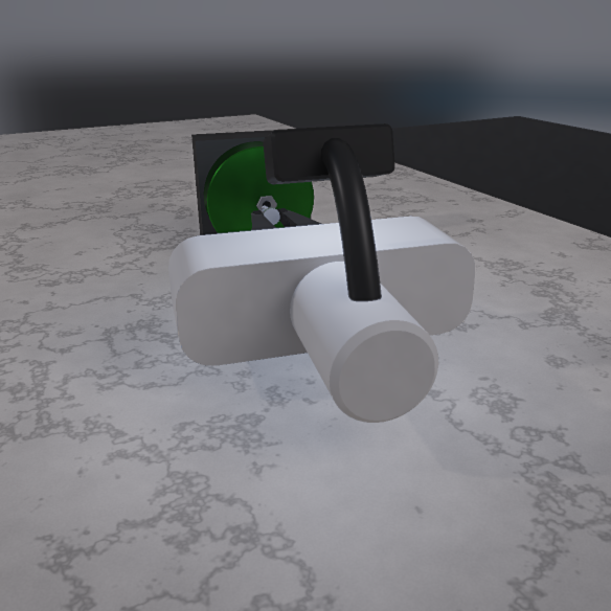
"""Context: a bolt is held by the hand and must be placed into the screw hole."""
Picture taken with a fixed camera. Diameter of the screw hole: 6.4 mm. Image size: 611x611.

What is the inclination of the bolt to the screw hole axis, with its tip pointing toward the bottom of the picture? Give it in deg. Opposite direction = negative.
+6

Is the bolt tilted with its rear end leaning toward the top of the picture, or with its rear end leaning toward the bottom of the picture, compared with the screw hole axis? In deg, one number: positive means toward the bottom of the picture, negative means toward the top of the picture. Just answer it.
-6

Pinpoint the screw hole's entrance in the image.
x=267, y=205

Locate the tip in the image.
x=264, y=209

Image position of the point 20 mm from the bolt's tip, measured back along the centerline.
x=268, y=213

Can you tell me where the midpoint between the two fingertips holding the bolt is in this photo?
x=269, y=214

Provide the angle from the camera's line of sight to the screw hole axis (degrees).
19

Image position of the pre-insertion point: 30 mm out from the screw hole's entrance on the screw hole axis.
x=275, y=216

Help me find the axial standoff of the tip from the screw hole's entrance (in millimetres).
9

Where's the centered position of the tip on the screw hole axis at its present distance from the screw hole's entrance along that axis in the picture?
x=269, y=208

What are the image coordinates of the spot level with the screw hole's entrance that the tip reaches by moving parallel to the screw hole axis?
x=262, y=205

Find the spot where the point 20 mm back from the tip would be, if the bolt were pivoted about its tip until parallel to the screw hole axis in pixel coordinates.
x=270, y=216
